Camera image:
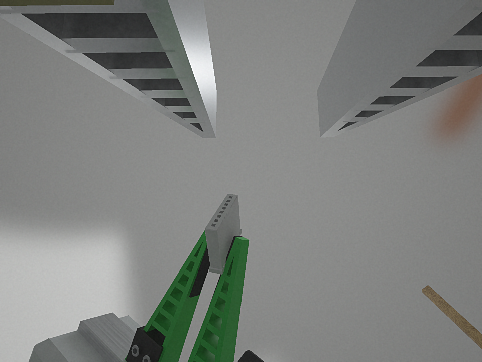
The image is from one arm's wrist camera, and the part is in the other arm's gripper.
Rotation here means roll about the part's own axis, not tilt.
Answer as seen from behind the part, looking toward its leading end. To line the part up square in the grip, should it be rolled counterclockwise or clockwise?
Counterclockwise
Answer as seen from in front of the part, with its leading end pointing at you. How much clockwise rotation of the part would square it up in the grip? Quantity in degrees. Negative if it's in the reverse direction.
18
